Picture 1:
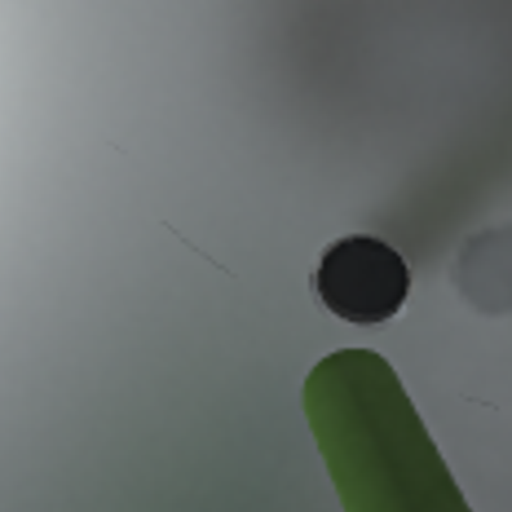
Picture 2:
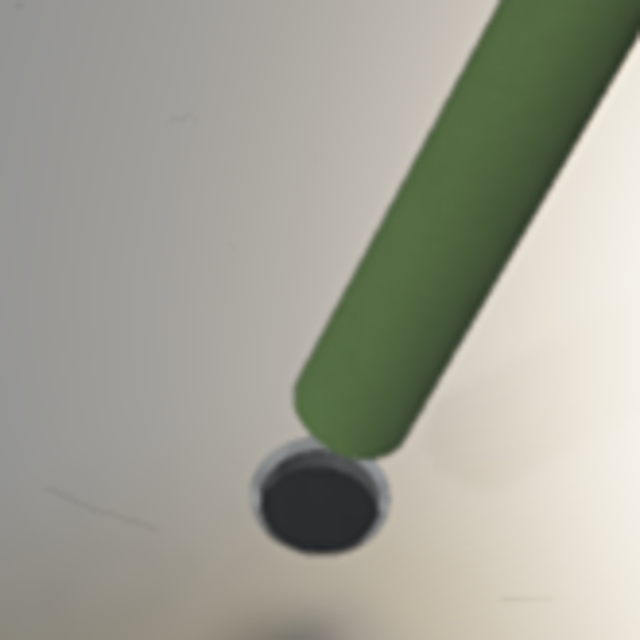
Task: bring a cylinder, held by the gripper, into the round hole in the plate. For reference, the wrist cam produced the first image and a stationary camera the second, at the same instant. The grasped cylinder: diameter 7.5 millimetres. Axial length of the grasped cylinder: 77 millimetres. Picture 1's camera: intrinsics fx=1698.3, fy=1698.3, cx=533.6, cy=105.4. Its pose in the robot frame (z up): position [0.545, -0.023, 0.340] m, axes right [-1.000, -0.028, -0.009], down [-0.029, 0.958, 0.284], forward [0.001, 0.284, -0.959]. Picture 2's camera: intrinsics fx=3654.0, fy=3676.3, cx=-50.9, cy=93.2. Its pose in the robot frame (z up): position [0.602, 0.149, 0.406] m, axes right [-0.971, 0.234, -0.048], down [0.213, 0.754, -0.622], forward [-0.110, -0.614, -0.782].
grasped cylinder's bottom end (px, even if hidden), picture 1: (347, 387)
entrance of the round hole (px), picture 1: (362, 284)
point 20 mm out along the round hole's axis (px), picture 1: (333, 391)
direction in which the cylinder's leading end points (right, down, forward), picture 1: [-0.30, -0.28, 0.91]
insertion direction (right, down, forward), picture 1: [0.01, -0.28, 0.96]
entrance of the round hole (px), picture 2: (320, 495)
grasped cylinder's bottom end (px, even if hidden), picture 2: (345, 420)
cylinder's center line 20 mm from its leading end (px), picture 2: (464, 206)
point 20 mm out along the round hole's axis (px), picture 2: (330, 313)
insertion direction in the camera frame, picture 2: [0.05, 0.62, 0.78]
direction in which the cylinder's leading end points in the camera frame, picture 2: [-0.26, 0.66, 0.71]
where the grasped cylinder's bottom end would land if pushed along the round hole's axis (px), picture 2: (337, 535)
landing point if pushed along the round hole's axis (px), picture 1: (365, 318)

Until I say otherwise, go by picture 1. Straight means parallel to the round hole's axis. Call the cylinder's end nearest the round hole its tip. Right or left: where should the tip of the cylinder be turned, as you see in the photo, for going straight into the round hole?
right

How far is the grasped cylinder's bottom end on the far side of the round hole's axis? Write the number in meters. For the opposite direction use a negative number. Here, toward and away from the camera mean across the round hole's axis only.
+0.0029

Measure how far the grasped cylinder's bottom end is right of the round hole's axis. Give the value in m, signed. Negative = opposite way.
+0.0009

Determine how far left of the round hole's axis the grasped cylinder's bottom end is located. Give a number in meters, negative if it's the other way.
-0.0009
